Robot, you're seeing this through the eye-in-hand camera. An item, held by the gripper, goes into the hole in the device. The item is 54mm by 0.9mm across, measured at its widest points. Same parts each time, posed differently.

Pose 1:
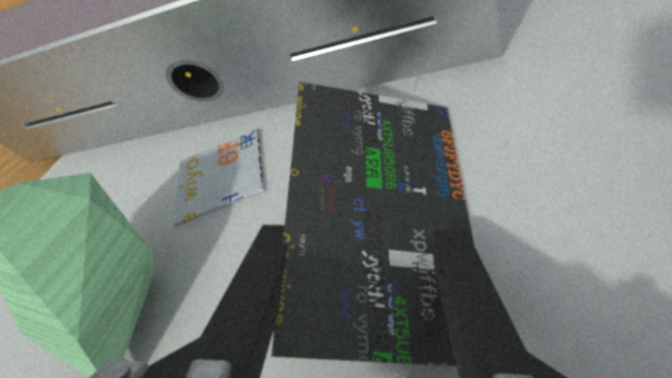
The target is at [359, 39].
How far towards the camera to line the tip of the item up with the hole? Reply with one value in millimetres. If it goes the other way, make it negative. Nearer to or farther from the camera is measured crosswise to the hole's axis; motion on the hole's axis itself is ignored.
8.0
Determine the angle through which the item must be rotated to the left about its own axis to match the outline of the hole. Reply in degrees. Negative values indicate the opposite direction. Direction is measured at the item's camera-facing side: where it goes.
33
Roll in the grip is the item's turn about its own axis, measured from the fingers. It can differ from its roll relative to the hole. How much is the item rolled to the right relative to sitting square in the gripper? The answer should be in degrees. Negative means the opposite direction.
15
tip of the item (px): [375, 95]

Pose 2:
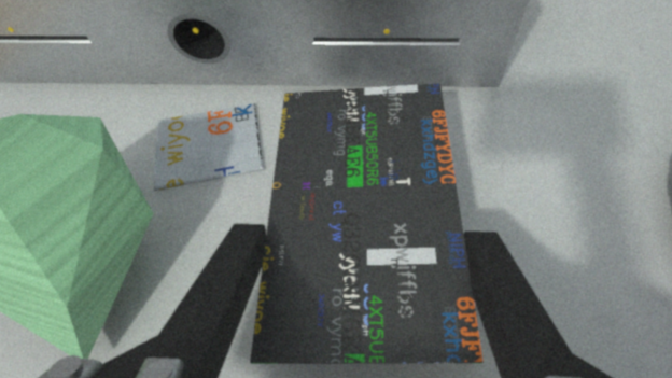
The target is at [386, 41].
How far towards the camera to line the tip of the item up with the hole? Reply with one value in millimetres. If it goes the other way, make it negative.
0.2
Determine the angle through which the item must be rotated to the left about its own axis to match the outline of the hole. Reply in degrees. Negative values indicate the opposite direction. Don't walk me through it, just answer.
-5
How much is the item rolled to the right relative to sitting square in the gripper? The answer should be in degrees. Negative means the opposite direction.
-5
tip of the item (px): [361, 88]

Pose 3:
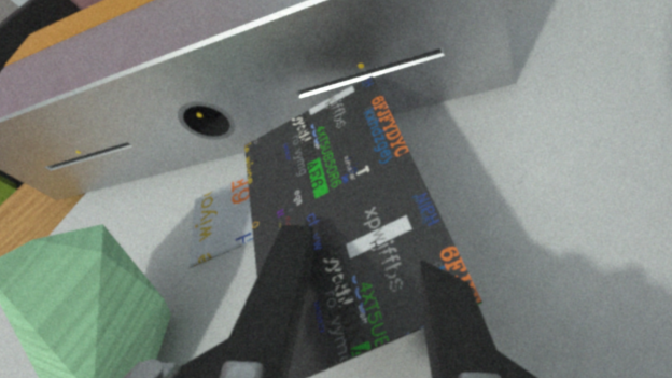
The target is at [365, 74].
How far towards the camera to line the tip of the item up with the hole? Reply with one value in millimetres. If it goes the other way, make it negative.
10.6
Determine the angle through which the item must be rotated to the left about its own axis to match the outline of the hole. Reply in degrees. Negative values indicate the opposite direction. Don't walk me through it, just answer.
-2
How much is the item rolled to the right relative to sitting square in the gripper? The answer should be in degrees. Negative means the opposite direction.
-25
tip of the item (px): [306, 111]

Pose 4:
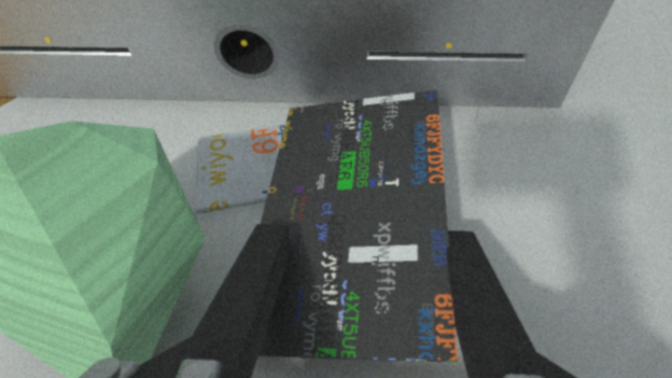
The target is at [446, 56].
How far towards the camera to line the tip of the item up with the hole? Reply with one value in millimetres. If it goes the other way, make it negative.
6.0
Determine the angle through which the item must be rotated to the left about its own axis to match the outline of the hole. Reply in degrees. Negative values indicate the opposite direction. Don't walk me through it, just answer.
-13
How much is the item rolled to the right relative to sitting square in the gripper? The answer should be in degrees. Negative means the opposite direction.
-13
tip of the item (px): [360, 99]
